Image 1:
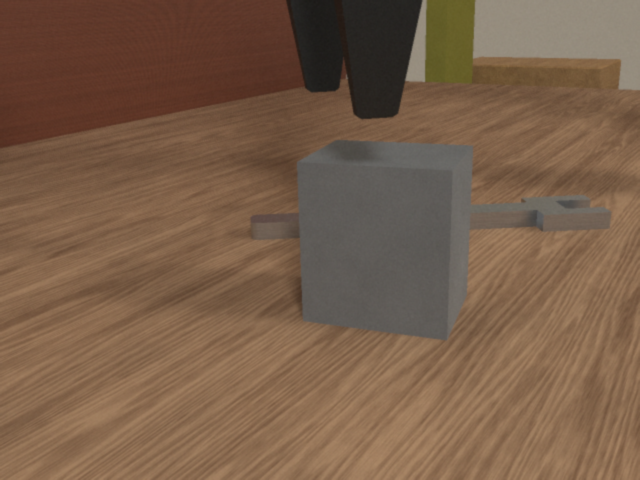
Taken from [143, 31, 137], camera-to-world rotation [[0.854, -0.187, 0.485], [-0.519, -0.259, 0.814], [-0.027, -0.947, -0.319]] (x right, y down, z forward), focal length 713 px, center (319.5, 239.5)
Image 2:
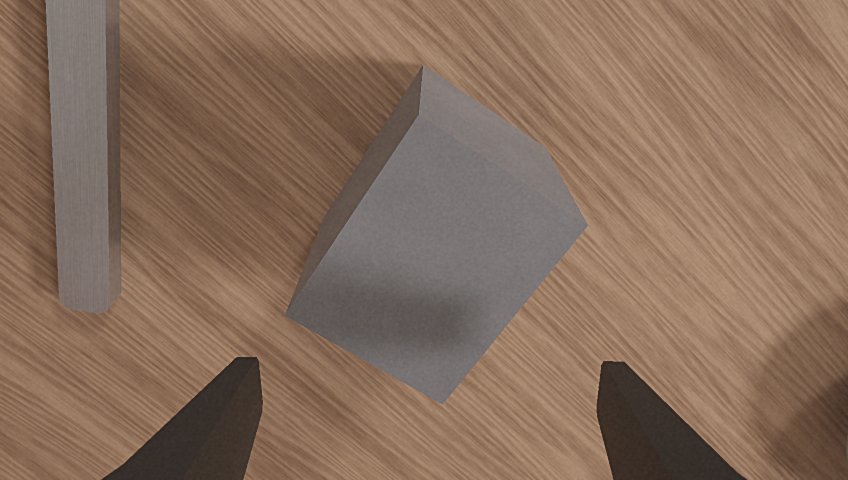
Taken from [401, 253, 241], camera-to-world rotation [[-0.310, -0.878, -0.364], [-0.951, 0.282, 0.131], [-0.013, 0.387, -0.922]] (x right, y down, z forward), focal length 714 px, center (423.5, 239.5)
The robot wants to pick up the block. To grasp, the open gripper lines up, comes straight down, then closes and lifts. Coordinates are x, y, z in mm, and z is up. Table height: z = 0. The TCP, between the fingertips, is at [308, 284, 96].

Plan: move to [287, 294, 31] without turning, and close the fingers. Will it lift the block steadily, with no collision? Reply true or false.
false

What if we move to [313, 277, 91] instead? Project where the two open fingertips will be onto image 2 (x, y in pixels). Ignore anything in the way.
[286, 346] and [620, 349]

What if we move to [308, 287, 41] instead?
[292, 282] and [552, 285]
